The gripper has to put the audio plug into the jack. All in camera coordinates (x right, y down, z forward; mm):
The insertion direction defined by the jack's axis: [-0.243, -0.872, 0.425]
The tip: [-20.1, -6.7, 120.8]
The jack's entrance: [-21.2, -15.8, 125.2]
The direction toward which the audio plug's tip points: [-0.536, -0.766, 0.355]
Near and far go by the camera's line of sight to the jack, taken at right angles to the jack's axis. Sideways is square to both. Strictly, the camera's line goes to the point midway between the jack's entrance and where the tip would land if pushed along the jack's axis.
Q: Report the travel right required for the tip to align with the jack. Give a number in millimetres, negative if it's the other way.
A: 1.4
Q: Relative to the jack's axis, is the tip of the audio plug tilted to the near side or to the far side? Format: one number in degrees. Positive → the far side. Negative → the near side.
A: -0.2
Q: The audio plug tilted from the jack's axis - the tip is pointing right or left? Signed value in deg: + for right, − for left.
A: -18.4
